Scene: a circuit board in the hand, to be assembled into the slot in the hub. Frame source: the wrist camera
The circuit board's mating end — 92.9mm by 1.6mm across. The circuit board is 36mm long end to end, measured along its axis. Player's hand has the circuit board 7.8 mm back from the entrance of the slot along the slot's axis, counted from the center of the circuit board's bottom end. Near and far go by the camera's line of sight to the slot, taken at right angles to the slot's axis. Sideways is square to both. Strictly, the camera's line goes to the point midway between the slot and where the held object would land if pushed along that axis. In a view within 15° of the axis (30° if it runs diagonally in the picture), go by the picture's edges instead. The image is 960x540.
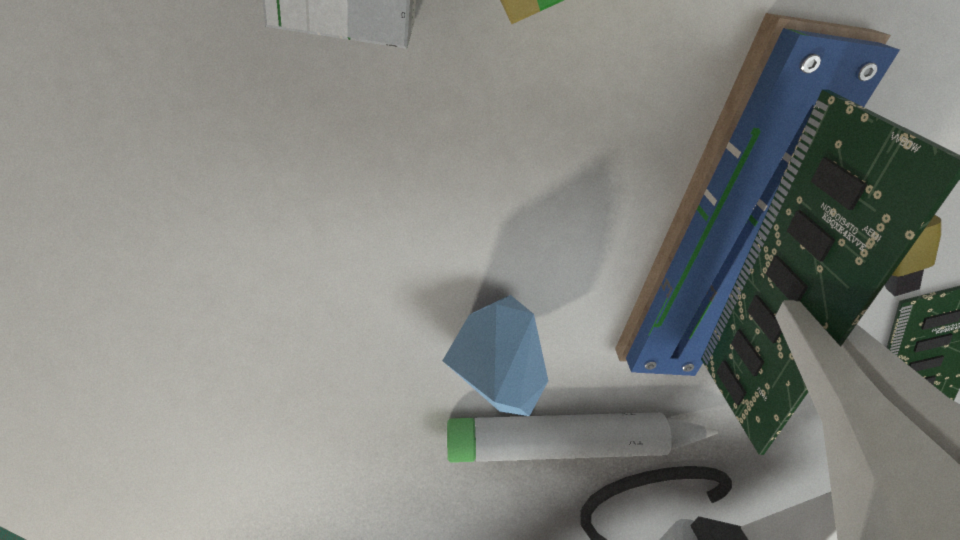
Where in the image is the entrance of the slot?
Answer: (732,256)
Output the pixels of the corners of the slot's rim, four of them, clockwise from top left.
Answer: (810,108), (821,110), (679,357), (671,356)
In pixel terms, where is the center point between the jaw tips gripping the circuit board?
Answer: (800,306)
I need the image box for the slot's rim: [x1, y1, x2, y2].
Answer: [671, 108, 821, 357]
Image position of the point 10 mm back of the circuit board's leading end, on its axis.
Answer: (770,274)
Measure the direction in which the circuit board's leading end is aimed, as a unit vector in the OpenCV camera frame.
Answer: [-0.11, -0.62, 0.77]
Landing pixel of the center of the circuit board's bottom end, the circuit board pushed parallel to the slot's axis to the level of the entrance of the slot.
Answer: (737,237)
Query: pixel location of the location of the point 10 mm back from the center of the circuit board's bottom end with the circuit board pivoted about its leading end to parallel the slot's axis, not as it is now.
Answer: (768,274)
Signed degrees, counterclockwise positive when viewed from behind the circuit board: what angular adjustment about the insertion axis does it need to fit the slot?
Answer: -7.7
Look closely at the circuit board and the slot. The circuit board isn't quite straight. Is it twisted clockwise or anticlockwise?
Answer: anticlockwise
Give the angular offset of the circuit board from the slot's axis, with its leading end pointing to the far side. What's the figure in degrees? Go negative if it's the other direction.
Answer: -3.3
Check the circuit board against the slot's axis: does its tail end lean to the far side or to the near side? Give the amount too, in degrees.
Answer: 3.3° to the far side
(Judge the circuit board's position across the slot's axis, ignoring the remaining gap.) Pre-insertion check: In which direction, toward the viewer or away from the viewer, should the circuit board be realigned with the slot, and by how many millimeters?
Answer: Away from the viewer, 6 mm
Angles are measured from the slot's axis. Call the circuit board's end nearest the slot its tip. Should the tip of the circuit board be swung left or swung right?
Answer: It should be swung right.
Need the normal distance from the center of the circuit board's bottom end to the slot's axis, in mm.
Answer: 7
